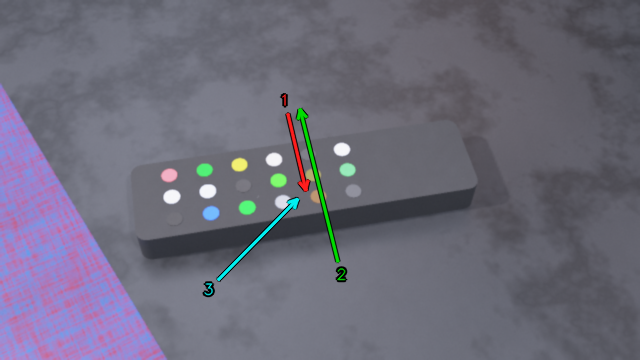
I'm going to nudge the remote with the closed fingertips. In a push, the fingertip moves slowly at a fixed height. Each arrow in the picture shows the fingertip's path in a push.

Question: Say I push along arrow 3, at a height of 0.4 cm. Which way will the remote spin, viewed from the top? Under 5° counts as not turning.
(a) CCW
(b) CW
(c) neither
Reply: b
